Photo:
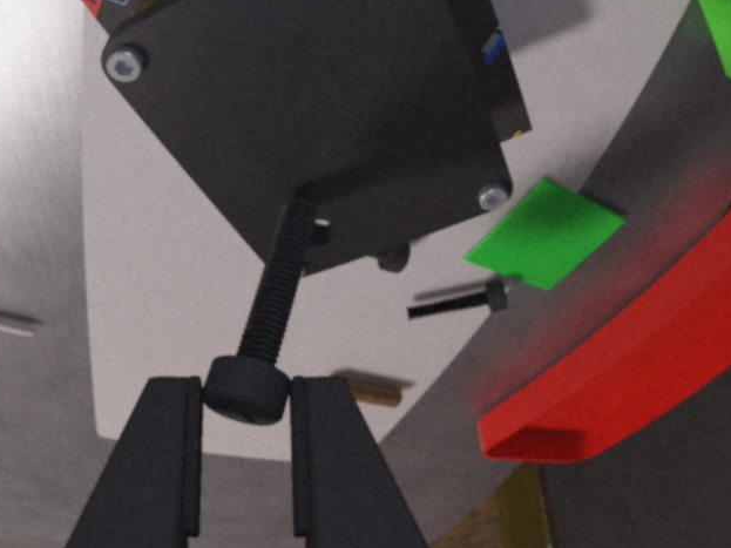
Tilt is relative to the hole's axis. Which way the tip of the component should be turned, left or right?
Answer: It should be turned to the left.

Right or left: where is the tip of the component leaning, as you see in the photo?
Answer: right

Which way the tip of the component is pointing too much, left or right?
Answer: It points too much to the right.

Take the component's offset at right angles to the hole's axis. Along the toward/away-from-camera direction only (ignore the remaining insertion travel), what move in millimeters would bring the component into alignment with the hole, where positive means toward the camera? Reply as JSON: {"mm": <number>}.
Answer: {"mm": -11}

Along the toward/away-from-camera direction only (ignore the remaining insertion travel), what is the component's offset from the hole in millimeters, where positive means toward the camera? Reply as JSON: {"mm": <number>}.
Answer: {"mm": 11}

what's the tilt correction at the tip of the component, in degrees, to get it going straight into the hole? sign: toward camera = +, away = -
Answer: -6°

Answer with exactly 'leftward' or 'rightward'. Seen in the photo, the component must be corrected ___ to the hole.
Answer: rightward

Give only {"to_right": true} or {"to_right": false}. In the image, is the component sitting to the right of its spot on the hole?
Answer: {"to_right": false}
